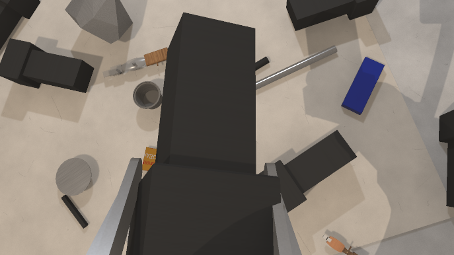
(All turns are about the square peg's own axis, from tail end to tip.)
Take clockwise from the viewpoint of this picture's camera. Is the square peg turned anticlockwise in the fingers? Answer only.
No
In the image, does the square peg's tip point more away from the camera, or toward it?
Away
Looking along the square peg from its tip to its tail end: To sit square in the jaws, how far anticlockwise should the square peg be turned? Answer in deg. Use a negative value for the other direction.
-17
